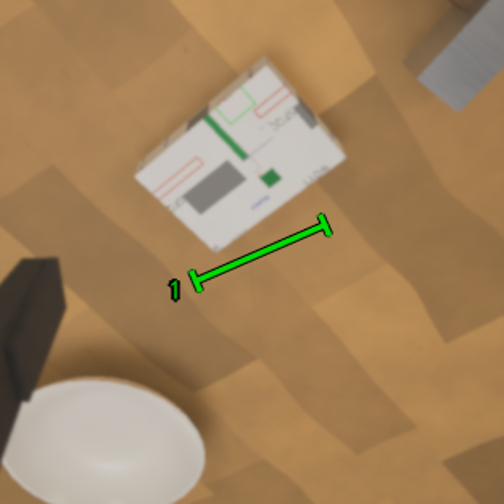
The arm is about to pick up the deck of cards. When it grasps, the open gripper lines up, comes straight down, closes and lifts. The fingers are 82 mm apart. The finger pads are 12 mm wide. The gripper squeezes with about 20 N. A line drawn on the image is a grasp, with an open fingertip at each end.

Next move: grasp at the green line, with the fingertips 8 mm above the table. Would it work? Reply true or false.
false
